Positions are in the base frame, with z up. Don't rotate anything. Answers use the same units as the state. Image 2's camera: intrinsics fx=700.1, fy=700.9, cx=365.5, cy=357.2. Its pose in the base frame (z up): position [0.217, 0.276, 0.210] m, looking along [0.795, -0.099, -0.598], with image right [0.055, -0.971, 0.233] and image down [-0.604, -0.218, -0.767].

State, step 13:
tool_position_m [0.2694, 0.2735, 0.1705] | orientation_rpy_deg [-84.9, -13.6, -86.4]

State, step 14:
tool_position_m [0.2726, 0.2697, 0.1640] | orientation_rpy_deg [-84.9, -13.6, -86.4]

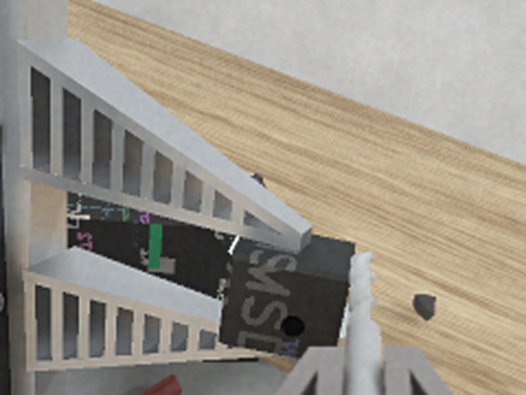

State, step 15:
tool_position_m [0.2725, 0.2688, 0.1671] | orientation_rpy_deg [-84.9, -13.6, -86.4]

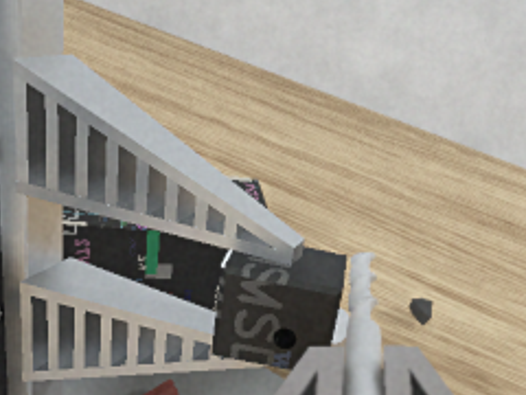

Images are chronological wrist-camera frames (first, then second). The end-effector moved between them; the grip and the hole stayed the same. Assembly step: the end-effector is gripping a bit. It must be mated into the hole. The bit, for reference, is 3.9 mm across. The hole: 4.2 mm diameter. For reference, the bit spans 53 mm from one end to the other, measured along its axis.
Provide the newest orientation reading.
[-84.9, -13.6, -86.4]
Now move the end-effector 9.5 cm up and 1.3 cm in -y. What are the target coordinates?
[0.2725, 0.2558, 0.2621]
